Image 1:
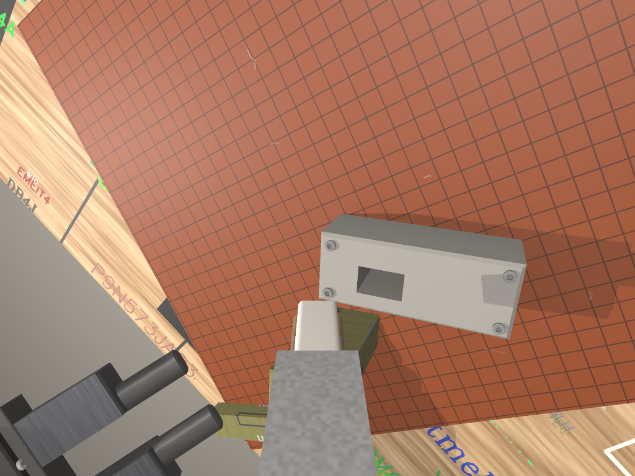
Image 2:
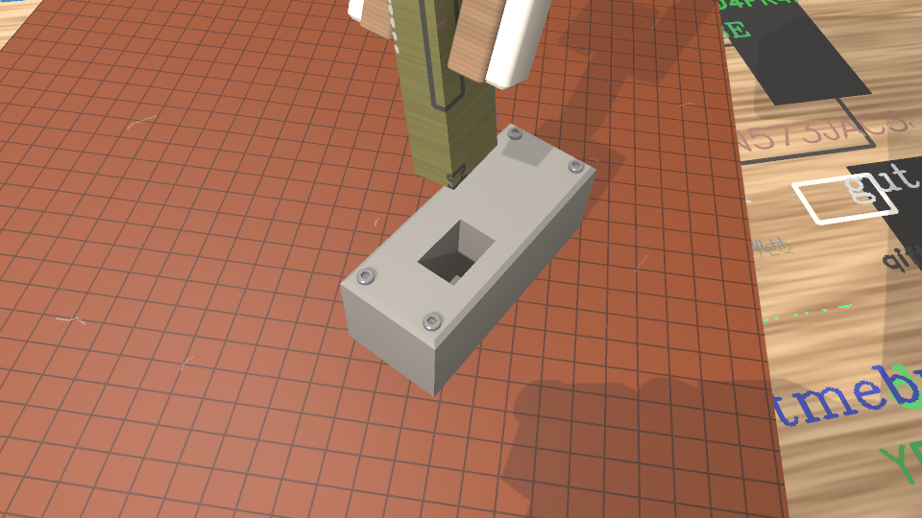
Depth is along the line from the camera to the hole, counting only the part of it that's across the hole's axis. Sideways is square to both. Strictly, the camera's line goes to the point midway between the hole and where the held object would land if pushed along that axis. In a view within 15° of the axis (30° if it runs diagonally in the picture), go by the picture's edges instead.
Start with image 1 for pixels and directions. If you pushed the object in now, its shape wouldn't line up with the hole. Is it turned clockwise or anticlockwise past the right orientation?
It's turned anticlockwise past it.

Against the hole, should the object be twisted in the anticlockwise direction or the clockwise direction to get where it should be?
clockwise

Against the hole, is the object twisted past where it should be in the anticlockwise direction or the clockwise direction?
anticlockwise

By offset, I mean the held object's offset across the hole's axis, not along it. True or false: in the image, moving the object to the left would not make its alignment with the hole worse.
False

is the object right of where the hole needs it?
no

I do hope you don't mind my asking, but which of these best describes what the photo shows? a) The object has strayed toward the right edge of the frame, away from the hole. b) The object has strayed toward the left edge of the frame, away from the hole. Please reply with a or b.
b

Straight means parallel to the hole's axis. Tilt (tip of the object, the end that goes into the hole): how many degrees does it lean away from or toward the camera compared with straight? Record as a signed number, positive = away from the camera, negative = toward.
8°

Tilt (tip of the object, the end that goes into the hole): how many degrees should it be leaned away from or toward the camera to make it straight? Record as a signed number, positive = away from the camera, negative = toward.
-8°
